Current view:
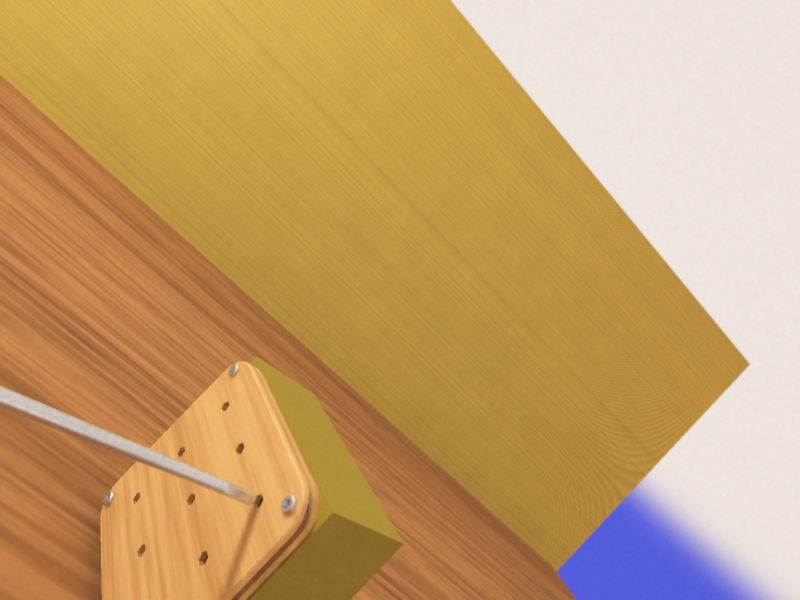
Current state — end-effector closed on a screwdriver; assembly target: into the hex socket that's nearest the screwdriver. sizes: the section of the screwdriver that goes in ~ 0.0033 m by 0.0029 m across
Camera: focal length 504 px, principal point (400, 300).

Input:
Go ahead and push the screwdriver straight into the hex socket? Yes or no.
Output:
Yes. It's lined up and straight, so push it straight in.
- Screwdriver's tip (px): (252, 499)
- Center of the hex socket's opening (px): (257, 501)
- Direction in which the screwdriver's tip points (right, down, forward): [0.54, 0.55, 0.64]
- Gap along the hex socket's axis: 1.8 mm
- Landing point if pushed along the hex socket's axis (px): (257, 501)
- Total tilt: 0 degrees
